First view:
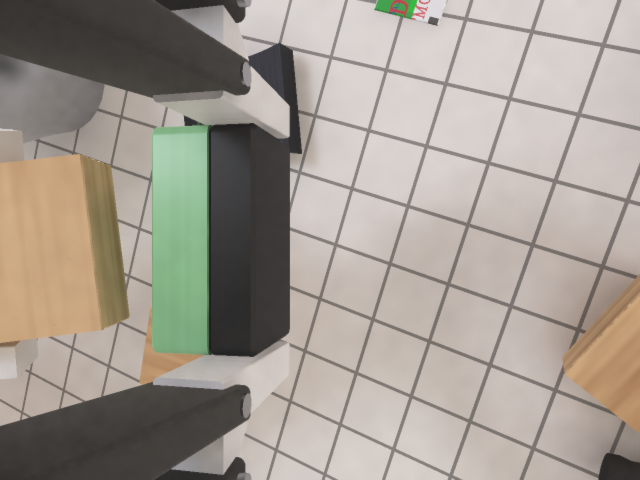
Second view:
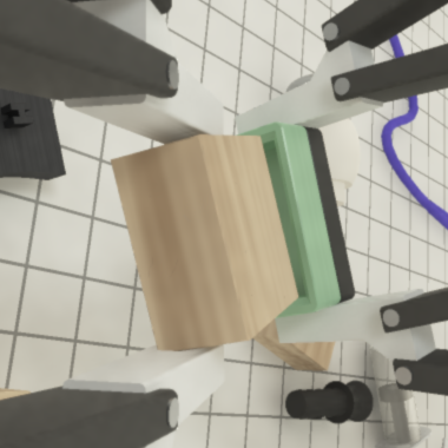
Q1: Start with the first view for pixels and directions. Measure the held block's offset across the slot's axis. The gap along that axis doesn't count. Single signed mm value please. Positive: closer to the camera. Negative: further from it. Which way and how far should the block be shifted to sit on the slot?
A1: -7.7
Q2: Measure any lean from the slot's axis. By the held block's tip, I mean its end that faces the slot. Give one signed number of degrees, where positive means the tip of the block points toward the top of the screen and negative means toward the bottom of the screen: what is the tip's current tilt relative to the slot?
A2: 7
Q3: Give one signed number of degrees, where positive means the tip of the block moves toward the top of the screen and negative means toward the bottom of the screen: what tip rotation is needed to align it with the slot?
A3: -7
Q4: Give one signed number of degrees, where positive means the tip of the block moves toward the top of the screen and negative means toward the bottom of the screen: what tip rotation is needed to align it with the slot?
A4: -7
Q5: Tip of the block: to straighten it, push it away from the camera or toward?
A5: Toward
